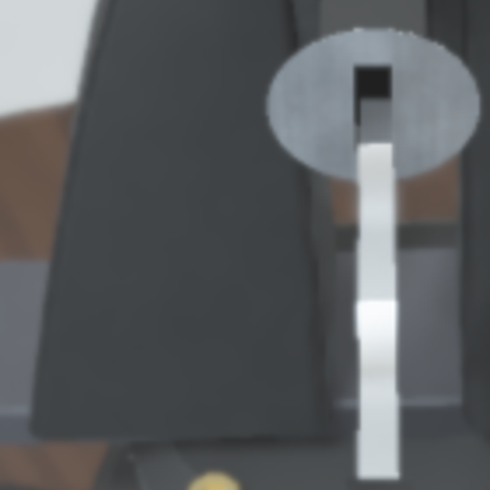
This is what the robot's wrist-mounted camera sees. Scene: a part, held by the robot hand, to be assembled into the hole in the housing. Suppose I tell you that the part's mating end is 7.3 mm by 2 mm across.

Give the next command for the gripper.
It's lined up and straight, so guide it straight in.
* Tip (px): [375, 112]
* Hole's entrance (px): [373, 109]
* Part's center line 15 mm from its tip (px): [377, 301]
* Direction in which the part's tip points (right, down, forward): [0.02, -0.81, 0.59]
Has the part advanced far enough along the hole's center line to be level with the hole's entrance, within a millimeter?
Yes
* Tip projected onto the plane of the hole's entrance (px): [375, 110]
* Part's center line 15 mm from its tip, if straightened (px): [375, 300]
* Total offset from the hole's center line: 0.000 m
